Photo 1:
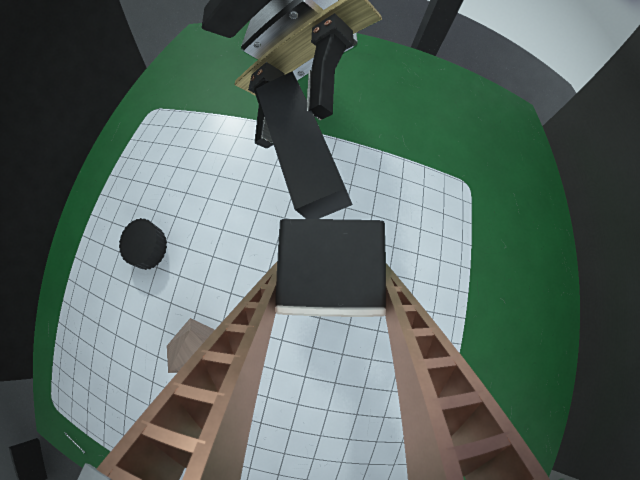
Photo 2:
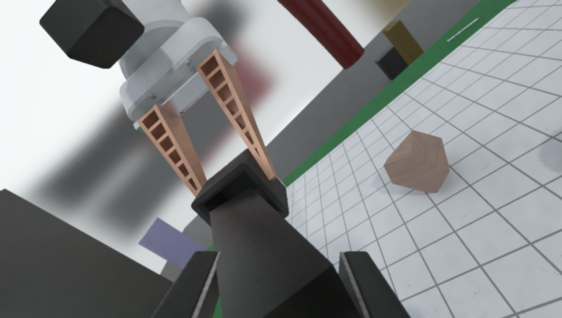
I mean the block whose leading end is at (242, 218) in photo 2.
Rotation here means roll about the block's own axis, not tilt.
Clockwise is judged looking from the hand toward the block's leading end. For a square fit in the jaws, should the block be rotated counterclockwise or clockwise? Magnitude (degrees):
29° clockwise

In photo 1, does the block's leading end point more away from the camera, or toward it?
Toward
